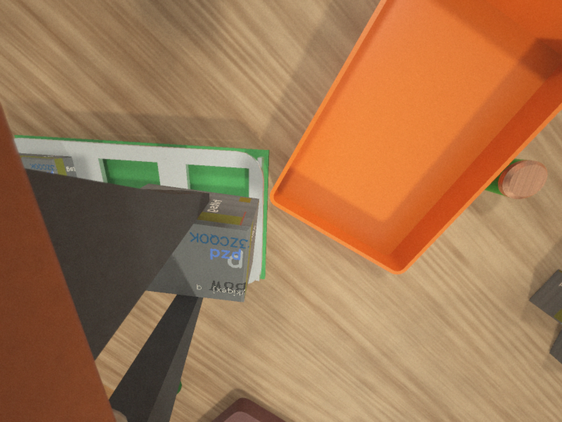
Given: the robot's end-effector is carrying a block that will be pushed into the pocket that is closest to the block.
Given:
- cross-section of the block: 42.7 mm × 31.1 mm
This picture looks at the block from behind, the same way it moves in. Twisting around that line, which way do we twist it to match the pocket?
Counterclockwise.
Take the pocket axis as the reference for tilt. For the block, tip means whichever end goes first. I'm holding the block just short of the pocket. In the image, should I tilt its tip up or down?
Down
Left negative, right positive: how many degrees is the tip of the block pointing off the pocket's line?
-4.5°
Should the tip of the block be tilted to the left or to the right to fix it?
The tip should be tilted to the right.
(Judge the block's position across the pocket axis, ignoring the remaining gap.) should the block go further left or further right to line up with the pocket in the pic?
further left
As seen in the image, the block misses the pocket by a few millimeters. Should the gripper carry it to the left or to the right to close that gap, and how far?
To the left, 18.4 mm
